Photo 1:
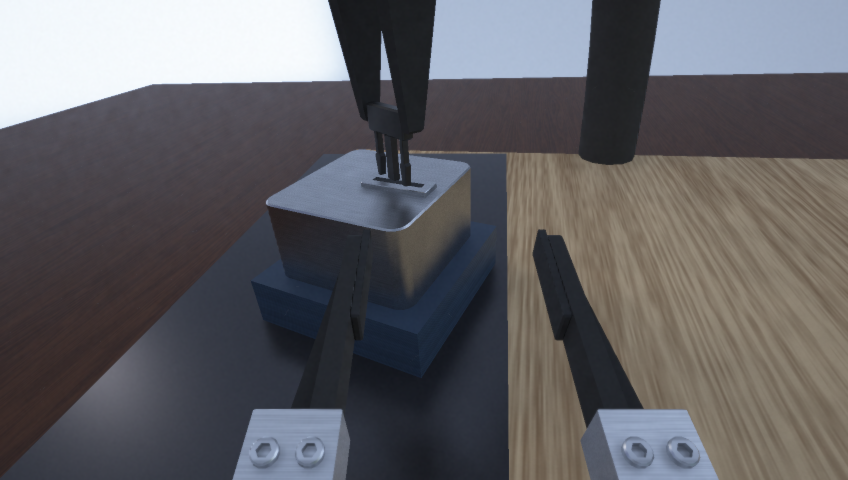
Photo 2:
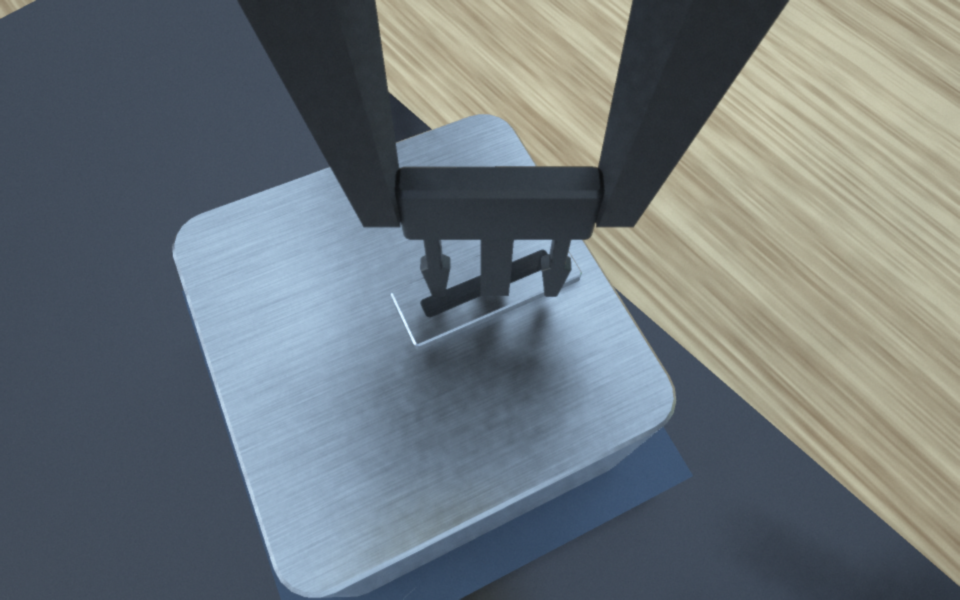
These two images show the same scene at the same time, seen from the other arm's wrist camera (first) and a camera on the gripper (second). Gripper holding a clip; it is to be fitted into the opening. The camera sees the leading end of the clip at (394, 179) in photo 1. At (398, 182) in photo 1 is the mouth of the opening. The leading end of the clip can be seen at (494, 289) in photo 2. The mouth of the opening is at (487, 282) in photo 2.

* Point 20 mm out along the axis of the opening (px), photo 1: (395, 150)
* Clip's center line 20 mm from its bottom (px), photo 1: (391, 146)
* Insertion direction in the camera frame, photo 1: [0.06, 0.86, 0.51]
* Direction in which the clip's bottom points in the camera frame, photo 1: [0.05, 0.88, 0.48]
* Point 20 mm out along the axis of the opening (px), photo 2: (491, 241)
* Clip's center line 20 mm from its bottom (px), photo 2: (496, 245)
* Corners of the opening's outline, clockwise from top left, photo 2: (418, 300), (544, 248), (554, 264), (427, 318)
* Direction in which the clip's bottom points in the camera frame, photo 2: [0.01, 0.44, 0.90]
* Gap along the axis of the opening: 3.4 mm
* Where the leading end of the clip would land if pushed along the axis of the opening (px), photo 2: (494, 295)
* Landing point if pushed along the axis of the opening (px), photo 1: (394, 184)
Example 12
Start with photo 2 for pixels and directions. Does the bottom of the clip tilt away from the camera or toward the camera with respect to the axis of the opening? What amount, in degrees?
Toward, 1°
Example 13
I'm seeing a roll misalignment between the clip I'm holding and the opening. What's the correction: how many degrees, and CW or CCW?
26° CCW
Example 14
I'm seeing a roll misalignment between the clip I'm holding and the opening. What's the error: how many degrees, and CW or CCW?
26° CW
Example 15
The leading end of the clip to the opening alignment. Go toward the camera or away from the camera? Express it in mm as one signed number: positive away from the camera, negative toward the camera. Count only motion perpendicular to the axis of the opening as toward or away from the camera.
3.2
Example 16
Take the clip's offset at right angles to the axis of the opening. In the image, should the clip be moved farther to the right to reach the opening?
No
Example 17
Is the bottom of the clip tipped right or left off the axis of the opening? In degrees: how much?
Right, 2°
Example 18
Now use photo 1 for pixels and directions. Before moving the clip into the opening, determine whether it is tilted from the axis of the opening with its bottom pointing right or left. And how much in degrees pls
0°
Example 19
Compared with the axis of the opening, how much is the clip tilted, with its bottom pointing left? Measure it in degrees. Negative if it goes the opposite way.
0
